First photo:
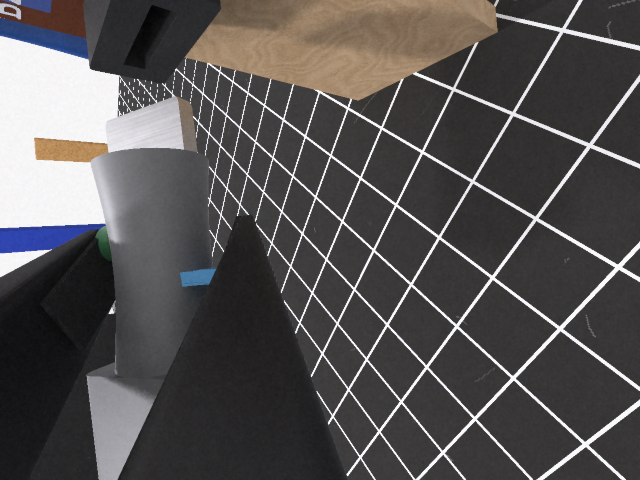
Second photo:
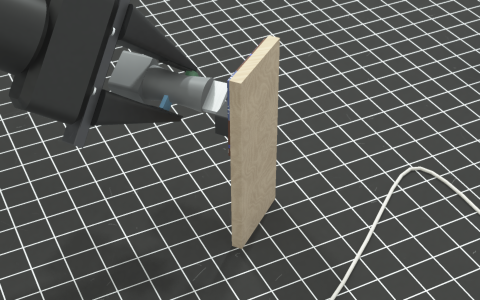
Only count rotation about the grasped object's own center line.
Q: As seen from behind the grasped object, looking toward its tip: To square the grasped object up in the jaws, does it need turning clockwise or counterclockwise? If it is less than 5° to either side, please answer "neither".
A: clockwise

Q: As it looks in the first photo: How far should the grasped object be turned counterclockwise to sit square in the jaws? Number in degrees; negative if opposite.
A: -19

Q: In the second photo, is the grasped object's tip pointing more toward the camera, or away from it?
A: toward

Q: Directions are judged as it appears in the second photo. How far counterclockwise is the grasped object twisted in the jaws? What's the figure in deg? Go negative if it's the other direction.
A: -19
